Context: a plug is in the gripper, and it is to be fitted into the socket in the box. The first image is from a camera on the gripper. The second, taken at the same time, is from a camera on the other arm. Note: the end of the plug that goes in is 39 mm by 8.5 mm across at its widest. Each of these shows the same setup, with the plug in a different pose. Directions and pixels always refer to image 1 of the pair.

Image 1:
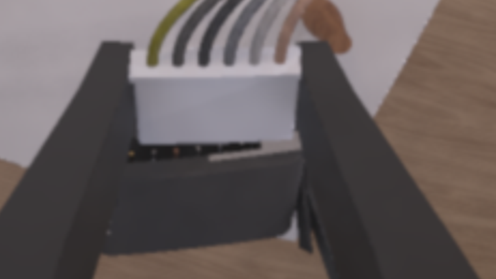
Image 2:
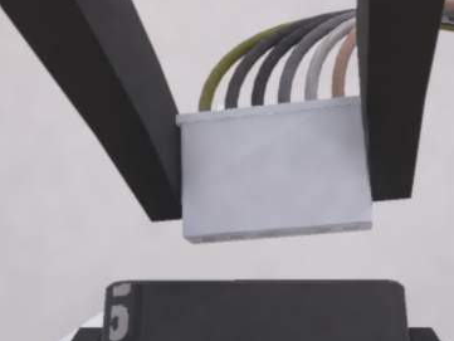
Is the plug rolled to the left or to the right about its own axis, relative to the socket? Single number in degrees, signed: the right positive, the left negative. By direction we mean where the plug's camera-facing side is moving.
-8
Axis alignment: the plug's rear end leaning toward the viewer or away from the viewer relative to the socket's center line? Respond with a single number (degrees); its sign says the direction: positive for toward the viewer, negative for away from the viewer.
5
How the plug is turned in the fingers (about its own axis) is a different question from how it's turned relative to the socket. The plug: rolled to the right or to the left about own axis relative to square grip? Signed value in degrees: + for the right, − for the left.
2
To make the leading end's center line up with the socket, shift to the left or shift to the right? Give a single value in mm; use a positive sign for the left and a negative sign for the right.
7.2
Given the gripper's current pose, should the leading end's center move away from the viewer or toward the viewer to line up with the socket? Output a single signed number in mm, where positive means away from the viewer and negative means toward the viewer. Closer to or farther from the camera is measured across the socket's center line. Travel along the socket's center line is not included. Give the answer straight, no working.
3.3
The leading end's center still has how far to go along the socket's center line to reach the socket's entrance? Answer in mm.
10.5 mm

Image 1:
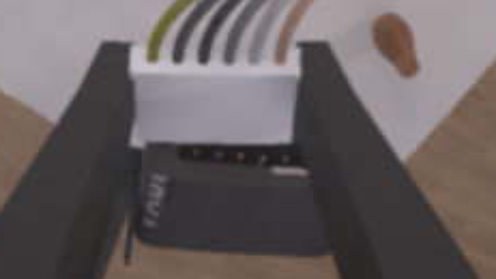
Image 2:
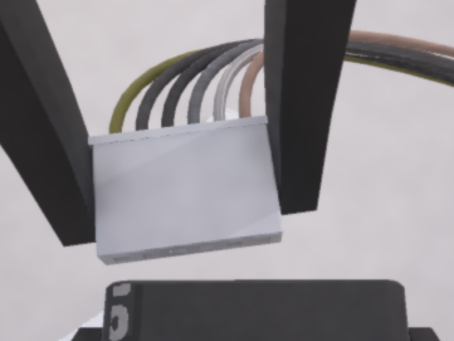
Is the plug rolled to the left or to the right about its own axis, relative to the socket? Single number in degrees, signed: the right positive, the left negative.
0
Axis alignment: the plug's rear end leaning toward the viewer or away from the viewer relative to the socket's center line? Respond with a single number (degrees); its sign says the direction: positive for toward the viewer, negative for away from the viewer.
2
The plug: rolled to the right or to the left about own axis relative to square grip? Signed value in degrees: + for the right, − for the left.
-1
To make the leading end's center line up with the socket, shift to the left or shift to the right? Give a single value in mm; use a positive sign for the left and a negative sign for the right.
-11.4
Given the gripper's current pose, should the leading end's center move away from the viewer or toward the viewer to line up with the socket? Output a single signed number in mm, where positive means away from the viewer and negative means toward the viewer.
2.8
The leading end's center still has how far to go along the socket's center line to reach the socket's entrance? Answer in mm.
8.3 mm
